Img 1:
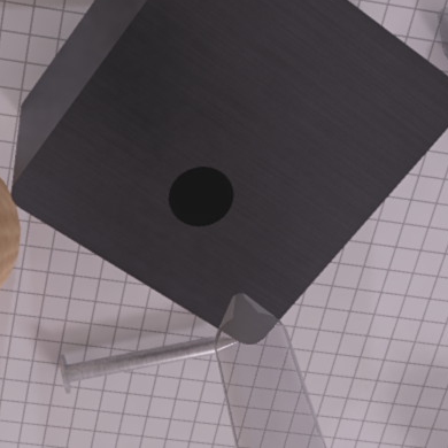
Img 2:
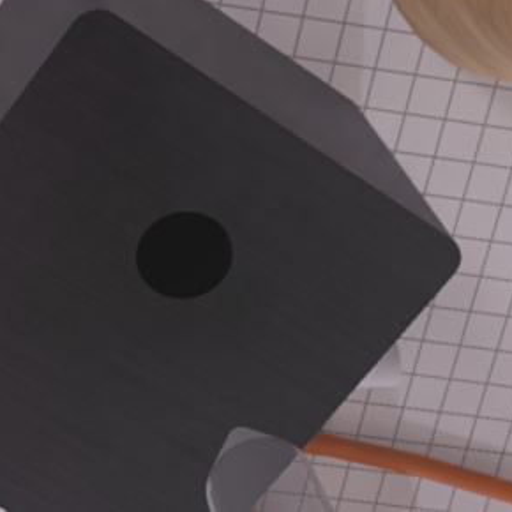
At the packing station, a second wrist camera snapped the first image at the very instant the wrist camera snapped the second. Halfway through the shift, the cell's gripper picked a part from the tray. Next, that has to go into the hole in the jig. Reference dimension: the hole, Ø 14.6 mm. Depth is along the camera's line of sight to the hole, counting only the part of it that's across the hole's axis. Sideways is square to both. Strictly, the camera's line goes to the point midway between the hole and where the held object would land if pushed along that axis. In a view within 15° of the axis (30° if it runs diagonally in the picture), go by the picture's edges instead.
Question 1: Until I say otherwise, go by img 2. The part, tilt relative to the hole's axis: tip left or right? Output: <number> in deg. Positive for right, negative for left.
-3
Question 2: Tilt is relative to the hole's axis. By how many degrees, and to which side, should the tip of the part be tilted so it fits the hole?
3° to the right
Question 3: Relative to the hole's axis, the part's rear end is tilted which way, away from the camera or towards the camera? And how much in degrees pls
towards, 6 degrees
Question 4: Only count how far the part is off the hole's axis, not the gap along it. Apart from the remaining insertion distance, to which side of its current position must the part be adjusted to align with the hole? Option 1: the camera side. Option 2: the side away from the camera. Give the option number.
1
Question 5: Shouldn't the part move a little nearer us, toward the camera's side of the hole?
Yes
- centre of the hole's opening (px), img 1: (201, 197)
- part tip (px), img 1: (240, 300)
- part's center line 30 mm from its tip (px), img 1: (276, 432)
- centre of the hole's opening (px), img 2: (184, 255)
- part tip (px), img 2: (240, 438)
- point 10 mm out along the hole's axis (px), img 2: (193, 288)
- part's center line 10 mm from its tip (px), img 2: (259, 483)
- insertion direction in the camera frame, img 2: [-0.04, -0.31, 0.95]
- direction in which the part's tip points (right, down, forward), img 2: [-0.07, -0.19, 0.98]
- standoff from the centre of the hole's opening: 44.8 mm
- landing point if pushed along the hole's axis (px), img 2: (188, 258)
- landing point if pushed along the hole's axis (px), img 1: (198, 194)
